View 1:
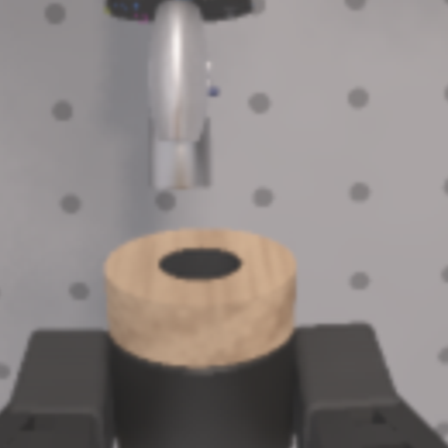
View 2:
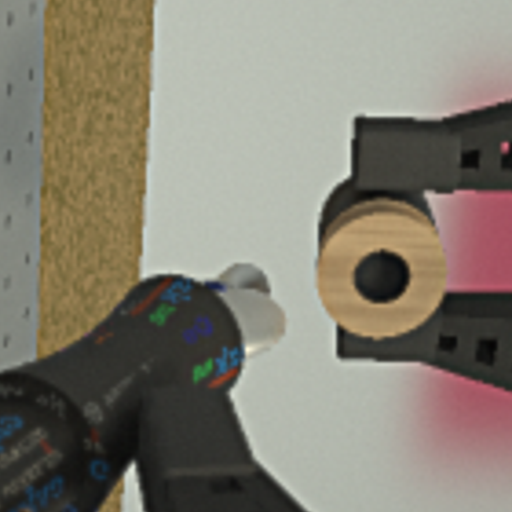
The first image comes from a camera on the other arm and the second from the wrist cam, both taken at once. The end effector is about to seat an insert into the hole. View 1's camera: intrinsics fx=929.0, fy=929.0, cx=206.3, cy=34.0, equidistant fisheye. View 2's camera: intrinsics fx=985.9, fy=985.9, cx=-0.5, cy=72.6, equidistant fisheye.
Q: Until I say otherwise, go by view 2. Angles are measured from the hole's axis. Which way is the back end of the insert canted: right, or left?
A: It's canted left.
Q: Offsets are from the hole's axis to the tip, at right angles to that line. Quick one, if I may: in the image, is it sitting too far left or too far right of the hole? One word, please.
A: left
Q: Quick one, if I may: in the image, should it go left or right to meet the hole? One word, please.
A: right
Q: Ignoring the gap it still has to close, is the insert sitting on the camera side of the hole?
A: No
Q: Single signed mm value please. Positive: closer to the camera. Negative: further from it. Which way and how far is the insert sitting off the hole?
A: -2
